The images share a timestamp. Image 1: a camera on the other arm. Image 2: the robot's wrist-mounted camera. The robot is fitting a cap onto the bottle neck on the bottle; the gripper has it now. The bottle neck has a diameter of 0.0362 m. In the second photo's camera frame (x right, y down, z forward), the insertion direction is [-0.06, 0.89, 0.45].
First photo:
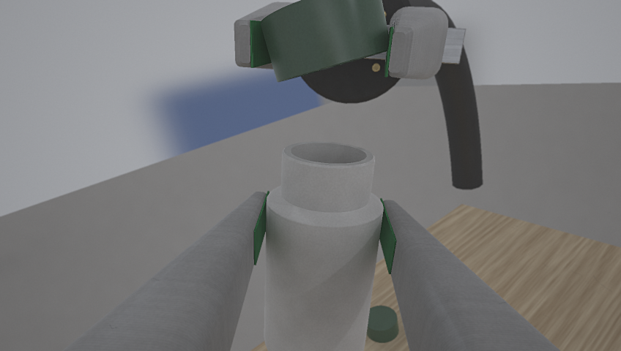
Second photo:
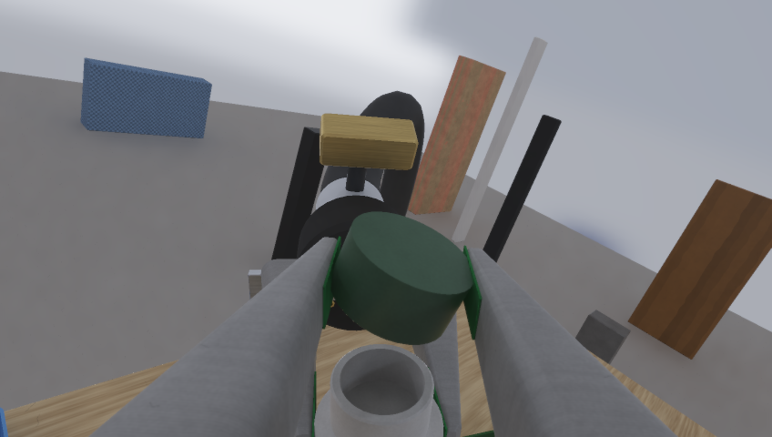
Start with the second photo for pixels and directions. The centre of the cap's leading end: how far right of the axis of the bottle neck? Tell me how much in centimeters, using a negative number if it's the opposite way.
0.01

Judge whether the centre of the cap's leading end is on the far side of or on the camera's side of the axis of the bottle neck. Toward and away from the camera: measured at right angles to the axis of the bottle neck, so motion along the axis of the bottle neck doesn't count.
Far side

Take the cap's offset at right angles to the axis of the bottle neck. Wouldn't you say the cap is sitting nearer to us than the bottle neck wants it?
No

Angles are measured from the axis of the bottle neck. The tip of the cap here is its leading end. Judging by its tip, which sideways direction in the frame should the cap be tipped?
Right
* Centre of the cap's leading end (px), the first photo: (333, 66)
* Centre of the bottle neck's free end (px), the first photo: (328, 152)
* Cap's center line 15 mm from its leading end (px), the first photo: (322, 22)
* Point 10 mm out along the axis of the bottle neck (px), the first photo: (330, 126)
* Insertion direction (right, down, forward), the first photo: [-0.06, 0.94, 0.33]
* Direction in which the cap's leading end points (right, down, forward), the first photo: [0.26, 0.93, 0.26]
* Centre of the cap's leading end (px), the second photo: (389, 297)
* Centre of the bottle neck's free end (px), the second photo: (382, 379)
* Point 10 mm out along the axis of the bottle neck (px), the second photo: (384, 357)
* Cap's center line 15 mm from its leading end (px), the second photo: (407, 260)
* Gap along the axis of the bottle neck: 3.20 cm
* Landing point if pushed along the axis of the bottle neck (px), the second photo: (383, 370)
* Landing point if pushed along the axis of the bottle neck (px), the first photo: (326, 154)

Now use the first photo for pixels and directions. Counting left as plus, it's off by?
0.6 mm
